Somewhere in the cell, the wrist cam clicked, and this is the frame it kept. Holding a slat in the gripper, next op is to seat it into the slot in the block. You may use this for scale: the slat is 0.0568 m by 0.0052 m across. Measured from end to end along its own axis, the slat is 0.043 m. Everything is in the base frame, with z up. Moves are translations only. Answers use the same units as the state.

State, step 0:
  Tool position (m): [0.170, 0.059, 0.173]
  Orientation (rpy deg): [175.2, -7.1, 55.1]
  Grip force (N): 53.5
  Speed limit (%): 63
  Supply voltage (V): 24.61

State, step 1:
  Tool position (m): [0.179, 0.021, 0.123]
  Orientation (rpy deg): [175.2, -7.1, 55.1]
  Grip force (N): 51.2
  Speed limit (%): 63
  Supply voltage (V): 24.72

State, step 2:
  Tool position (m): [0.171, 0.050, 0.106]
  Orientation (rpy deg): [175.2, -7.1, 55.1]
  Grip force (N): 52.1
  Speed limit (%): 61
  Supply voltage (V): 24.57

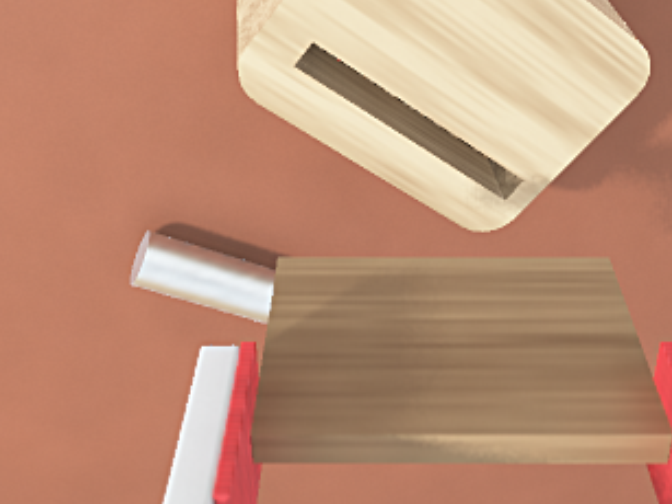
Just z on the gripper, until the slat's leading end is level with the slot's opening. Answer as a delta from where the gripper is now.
[0.000, 0.000, -0.044]
